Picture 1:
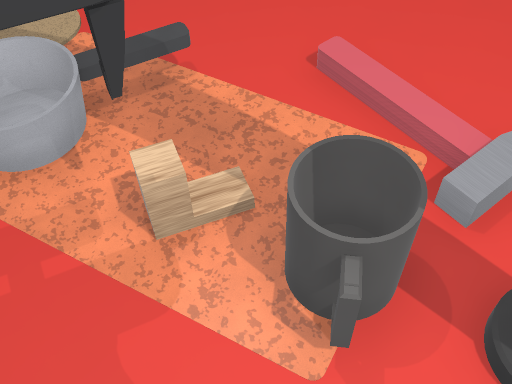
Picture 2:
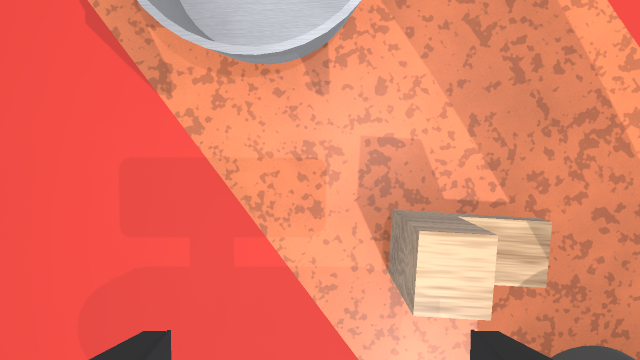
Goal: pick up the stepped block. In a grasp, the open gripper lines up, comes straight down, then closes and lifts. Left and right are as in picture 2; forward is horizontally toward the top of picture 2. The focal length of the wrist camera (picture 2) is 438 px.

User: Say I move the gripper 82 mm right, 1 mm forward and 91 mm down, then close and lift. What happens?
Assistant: A finger hits the stepped block on the way in.

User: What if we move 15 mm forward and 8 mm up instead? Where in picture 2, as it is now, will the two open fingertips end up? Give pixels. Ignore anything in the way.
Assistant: (158, 303) and (483, 303)
